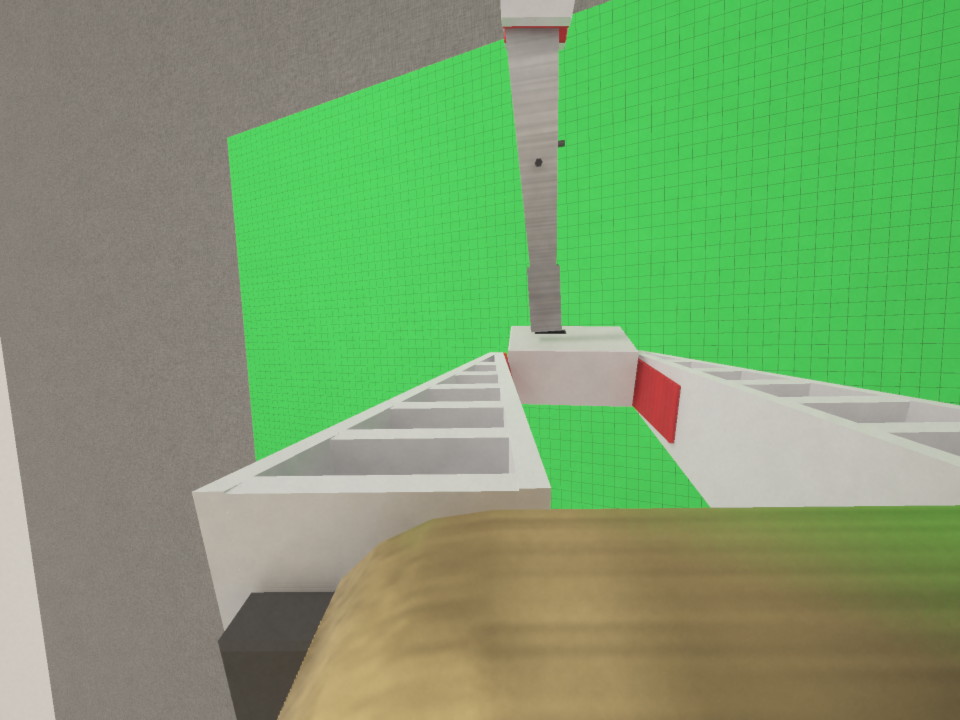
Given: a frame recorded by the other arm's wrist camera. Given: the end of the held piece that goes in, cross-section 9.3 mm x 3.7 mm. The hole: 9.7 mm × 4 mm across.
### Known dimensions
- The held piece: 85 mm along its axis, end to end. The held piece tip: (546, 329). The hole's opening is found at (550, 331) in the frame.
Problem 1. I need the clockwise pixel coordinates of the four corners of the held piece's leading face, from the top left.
(531, 328), (560, 326), (561, 330), (531, 332)
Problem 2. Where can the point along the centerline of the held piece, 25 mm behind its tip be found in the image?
(541, 245)
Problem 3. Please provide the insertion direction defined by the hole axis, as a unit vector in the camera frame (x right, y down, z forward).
[0.03, 0.93, 0.37]
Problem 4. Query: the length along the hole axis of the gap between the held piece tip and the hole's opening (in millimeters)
3 mm
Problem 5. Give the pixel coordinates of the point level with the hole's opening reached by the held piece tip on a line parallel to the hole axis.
(545, 339)
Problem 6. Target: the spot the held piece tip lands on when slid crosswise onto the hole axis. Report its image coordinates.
(550, 321)
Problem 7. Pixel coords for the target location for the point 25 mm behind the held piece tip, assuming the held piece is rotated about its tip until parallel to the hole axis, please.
(548, 245)
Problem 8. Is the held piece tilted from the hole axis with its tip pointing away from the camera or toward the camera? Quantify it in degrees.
Away, 1 degree
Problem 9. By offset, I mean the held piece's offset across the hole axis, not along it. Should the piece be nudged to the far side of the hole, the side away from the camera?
Yes
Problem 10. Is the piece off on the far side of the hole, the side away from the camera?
No
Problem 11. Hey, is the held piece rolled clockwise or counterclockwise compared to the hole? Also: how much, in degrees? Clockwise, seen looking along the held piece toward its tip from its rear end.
0 degrees
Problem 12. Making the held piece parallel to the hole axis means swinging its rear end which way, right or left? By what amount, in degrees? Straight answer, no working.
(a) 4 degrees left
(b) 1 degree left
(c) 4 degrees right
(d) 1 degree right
c
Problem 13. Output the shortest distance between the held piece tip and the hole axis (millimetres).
8 mm
